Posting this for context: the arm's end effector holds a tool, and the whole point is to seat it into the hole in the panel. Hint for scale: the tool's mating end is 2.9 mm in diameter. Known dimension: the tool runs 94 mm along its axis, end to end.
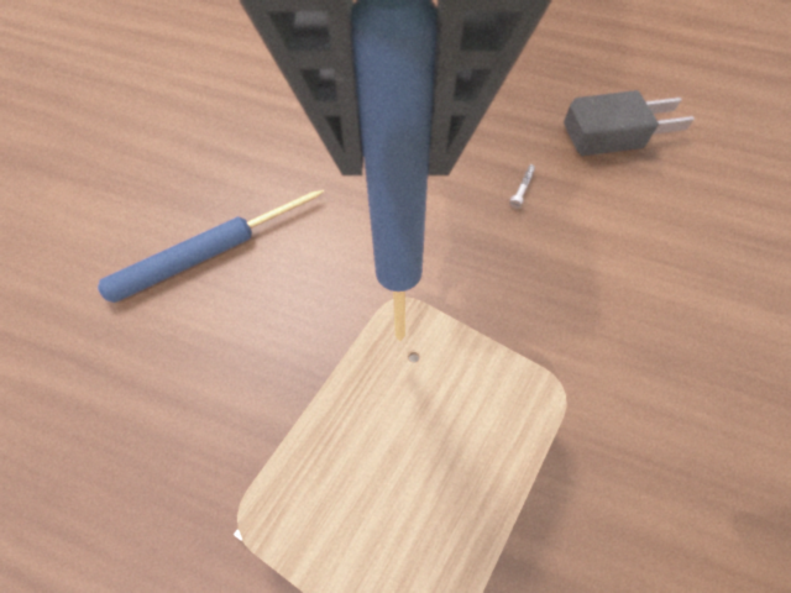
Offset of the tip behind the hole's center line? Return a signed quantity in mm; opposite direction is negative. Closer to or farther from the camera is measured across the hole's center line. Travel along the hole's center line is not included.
0

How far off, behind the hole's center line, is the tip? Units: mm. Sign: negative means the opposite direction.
0

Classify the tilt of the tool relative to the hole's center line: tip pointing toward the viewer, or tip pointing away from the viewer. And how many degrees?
Toward, 1 degree

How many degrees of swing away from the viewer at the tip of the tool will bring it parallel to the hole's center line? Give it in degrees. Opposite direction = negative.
1

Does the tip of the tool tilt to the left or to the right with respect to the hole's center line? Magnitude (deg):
Right, 1 degree

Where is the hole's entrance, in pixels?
(414, 356)

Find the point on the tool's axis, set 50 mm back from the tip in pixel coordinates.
(398, 233)

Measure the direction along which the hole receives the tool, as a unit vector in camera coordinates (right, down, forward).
[0.00, 0.48, 0.88]

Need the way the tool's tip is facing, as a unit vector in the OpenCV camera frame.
[0.02, 0.49, 0.87]

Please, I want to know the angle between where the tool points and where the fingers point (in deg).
1 degree

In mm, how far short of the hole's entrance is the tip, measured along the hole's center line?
11 mm

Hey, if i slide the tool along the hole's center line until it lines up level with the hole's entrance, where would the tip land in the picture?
(399, 354)

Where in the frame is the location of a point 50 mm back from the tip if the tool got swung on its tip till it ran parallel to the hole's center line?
(402, 236)
